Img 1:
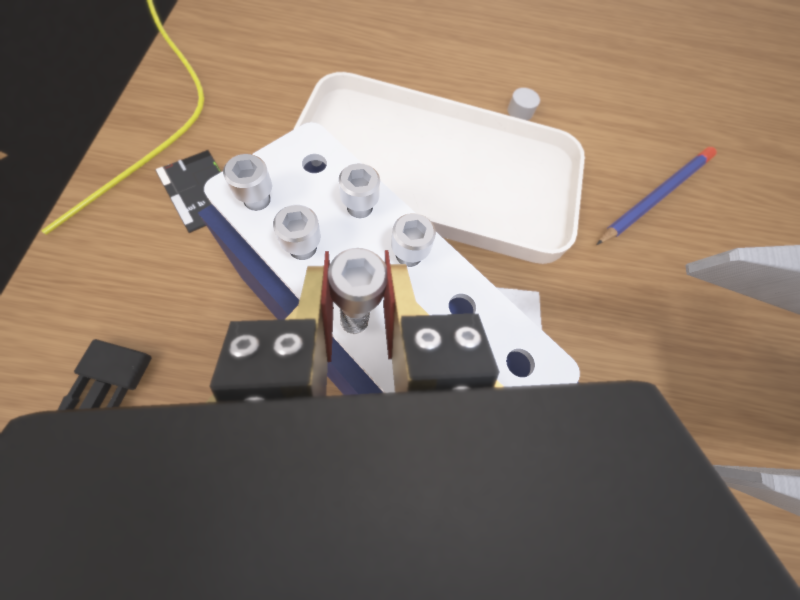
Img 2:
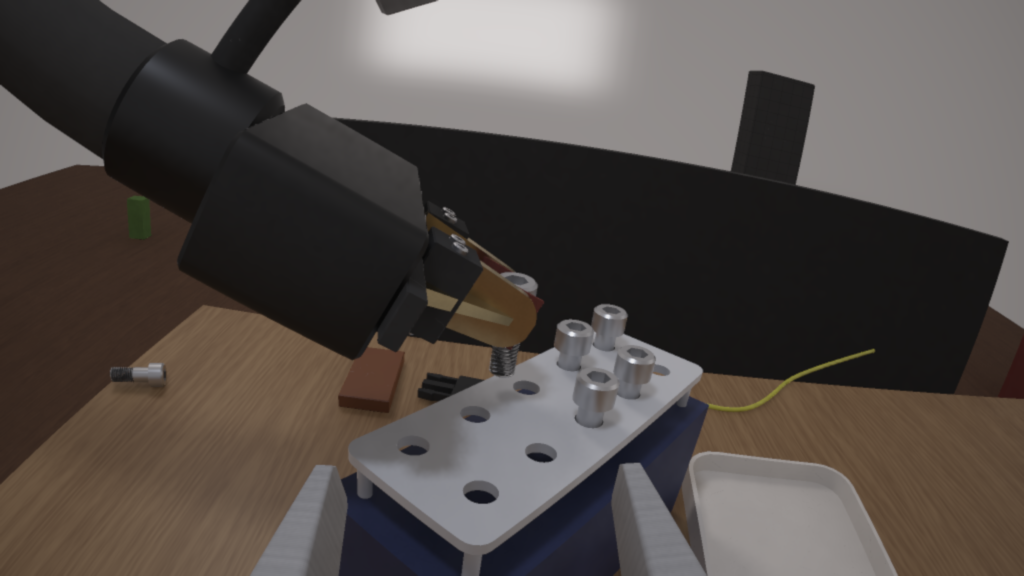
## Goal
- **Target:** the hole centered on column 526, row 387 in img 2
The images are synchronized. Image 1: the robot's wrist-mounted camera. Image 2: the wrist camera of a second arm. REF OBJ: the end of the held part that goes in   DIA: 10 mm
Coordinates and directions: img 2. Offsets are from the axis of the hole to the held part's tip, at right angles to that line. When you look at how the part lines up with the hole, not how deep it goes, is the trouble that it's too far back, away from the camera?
No
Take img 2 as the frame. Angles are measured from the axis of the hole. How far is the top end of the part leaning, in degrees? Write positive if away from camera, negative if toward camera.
-3°
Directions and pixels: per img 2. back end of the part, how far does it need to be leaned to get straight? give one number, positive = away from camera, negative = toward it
+3°
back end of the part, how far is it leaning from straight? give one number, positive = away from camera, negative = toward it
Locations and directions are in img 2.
-3°
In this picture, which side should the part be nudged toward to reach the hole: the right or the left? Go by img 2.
It should be nudged toward the right.
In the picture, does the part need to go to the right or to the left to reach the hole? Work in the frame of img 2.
It needs to go to the right.
